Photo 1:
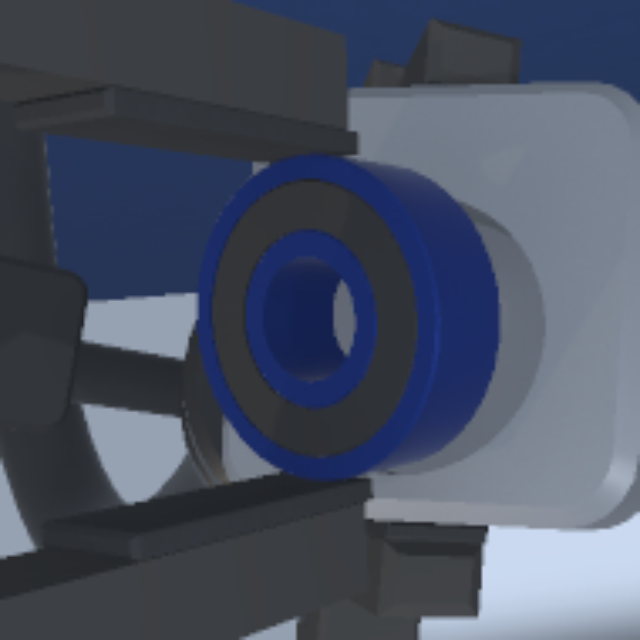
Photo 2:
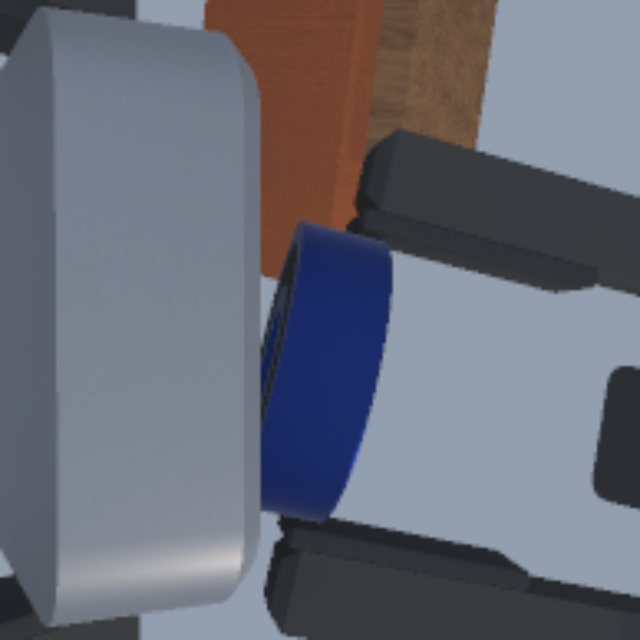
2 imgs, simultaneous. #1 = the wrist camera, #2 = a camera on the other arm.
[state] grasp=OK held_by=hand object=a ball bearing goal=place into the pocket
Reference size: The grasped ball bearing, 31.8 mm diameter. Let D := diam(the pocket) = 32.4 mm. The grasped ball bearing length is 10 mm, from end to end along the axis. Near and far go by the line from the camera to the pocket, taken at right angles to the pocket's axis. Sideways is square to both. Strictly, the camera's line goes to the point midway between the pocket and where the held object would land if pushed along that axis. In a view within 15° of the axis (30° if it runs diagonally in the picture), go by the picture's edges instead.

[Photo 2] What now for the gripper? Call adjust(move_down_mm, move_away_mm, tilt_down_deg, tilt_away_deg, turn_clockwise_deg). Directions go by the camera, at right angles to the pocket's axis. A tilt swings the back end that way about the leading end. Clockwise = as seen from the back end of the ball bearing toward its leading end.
adjust(0.0, 0.0, -14, 16, 0)

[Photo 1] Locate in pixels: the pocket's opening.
[407, 332]

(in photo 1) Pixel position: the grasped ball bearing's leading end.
[375, 316]

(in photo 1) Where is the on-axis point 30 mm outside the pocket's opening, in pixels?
[265, 263]

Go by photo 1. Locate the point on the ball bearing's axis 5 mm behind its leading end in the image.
[341, 318]

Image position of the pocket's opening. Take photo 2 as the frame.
[192, 363]

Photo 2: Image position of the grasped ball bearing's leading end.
[266, 361]

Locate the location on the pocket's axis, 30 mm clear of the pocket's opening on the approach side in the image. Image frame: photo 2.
[438, 358]

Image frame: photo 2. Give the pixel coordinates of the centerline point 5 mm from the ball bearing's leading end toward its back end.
[311, 372]

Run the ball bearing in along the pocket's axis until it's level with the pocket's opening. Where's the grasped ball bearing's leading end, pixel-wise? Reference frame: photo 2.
[192, 363]

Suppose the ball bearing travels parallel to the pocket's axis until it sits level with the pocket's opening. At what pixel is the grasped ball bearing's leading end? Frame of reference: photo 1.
[407, 332]
